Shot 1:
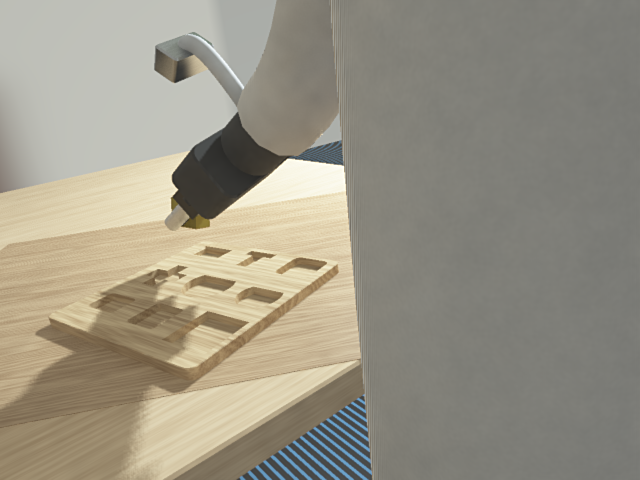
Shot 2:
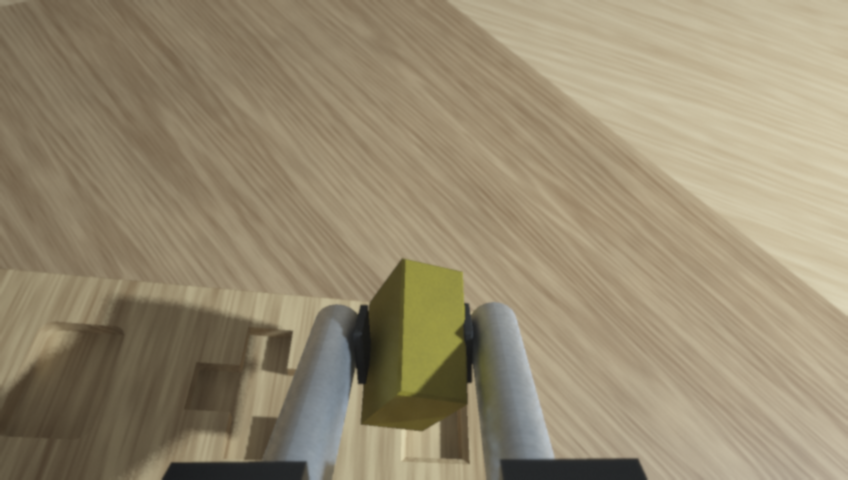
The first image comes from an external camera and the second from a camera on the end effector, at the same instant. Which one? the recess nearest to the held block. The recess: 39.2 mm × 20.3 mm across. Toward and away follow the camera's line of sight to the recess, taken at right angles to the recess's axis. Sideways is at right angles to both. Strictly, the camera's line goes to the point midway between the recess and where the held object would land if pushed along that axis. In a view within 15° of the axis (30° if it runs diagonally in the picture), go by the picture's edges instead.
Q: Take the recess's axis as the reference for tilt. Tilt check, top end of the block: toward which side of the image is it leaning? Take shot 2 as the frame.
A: Right
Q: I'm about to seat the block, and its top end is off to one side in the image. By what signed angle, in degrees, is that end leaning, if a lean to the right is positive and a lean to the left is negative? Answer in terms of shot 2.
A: 11°
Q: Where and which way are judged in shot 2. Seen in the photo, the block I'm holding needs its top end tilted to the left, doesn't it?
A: Yes
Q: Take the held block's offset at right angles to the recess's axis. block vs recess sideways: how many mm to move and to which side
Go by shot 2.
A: 18 mm, right
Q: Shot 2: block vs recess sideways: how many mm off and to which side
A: 18 mm, left
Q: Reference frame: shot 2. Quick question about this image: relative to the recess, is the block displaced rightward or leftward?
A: It's displaced leftward.
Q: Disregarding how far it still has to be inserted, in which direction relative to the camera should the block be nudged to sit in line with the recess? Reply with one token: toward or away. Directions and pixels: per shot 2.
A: away
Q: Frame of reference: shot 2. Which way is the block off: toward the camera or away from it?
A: Toward the camera, 11 mm.
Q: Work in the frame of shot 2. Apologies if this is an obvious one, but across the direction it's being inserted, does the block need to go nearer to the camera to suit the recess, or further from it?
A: further
